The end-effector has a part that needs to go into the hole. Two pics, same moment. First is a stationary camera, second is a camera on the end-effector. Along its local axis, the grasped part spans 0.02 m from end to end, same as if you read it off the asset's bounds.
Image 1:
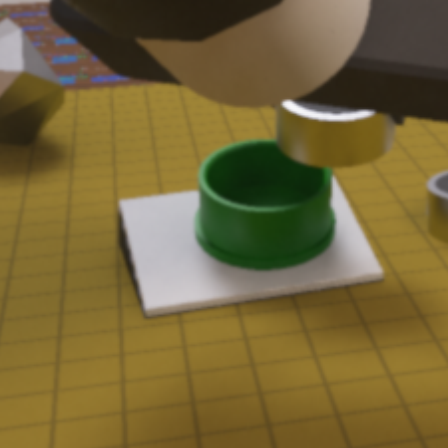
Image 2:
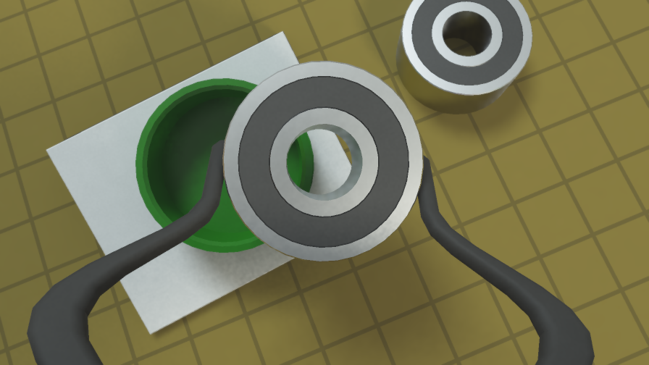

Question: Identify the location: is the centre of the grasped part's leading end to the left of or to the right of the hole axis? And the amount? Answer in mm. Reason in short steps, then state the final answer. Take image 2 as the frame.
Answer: Leading end at (319, 161), hole at (225, 166)
Gap along the axis ≈ 19.9 mm
Pushed straight in, it lands at (314, 161)
Its miss has a component of 88.9 px right
Scale that way ≈ 3.36 px/mm
Offset = 88.9 / 3.36 = 26.5 mm
=> 26.5 mm right
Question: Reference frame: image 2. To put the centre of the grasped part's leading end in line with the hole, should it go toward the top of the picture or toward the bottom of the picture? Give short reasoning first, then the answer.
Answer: Leading end at (319, 161), hole at (225, 166)
Gap along the axis ≈ 19.9 mm
Pushed straight in, it lands at (314, 161)
Its miss has a component of 4.6 px toward the top of the picture
Scale that way ≈ 3.34 px/mm
Offset = 4.6 / 3.34 = 1.4 mm
=> down
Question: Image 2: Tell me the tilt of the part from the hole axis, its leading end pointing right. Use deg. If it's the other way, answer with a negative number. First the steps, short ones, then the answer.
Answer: Leading end at (319, 161)
20 mm back along its center line: (324, 162)
If it were straight, that would be at (326, 162)
The difference has a component of 2.3 px left
At about 4.44 px/mm, that's 2.3 / 4.44 = 0.5 mm
Its tail end leans asin(0.5 / 20) = 1° that way, so its leading end points right
=> +1
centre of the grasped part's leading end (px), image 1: (335, 136)
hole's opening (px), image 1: (266, 173)
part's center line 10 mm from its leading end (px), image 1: (335, 113)
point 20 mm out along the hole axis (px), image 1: (266, 129)
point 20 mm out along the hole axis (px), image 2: (217, 167)
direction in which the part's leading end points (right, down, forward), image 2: [-0.06, -0.05, 1.00]
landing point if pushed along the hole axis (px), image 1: (333, 180)
